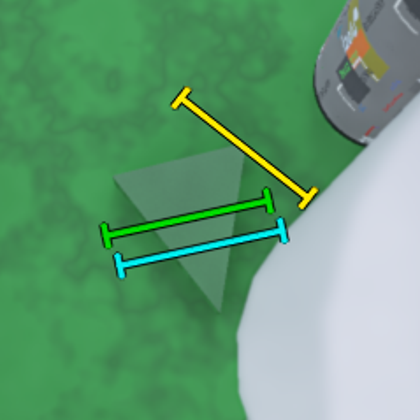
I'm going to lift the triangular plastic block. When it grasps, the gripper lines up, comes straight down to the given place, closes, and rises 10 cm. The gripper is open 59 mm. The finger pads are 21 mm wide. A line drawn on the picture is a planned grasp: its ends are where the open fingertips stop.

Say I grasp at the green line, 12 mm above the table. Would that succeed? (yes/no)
yes
